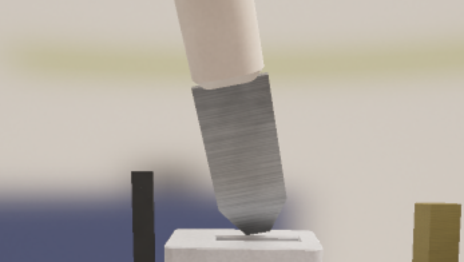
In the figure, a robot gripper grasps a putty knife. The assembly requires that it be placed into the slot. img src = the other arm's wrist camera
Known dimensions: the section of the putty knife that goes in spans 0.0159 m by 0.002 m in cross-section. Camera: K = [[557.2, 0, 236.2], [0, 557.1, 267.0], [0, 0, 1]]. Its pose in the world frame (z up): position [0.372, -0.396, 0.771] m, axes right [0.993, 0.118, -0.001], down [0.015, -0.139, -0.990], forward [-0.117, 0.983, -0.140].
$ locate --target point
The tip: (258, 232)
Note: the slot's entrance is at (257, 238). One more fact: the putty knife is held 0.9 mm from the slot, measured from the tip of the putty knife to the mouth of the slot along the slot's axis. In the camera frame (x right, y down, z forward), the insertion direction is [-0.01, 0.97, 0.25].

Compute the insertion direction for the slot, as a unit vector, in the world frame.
[-0.02, 0.11, -0.99]
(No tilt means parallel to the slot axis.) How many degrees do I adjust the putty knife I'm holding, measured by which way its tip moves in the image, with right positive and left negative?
-10°
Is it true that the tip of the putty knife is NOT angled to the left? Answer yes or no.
yes
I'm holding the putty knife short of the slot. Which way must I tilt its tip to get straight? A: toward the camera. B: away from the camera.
A
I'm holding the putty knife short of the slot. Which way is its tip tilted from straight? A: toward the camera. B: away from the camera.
B
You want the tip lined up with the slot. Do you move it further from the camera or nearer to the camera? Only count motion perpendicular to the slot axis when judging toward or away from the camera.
nearer
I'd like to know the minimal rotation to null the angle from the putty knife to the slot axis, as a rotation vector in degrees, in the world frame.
[-20, 9, 1]
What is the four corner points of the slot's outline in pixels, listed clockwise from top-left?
(216, 235), (297, 236), (299, 241), (215, 240)
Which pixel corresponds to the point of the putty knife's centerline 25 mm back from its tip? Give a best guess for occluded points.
(239, 132)
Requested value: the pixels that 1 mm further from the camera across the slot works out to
0.9
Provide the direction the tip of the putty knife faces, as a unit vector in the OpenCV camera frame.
[0.18, 0.82, 0.54]
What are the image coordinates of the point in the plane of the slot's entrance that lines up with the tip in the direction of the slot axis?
(257, 235)
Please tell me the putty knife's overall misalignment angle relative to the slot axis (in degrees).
22°
